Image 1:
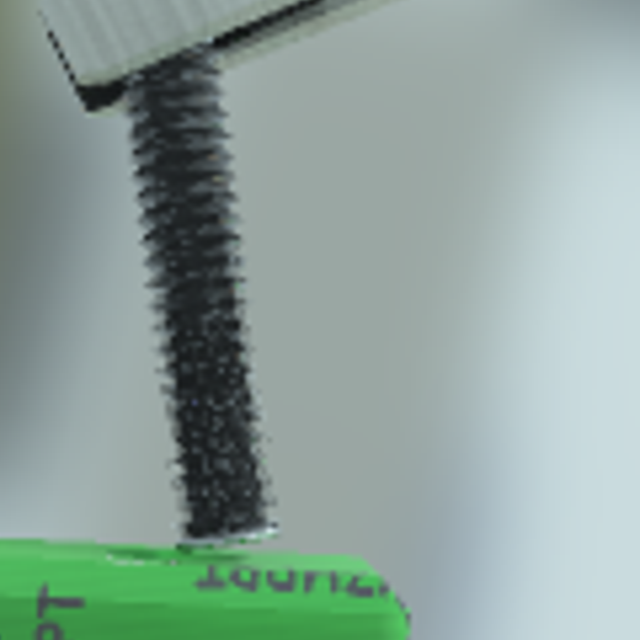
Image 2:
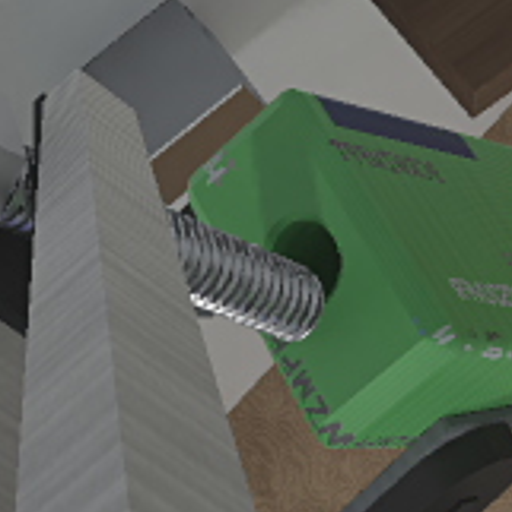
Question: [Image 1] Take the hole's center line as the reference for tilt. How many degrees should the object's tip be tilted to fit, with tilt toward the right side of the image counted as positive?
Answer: -12°

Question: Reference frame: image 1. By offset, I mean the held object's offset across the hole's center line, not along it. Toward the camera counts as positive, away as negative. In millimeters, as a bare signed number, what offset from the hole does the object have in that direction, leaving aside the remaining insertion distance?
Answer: 2

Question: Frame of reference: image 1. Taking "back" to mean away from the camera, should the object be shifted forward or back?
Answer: back

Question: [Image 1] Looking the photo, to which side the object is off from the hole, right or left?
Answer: Right

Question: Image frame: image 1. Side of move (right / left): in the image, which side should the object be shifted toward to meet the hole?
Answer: Left

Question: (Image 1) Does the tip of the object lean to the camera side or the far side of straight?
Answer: It leans to the camera side, by 2°.

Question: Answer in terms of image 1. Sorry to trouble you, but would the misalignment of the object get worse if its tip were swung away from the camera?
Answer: No

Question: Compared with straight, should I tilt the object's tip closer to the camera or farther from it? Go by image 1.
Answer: Farther from the camera.
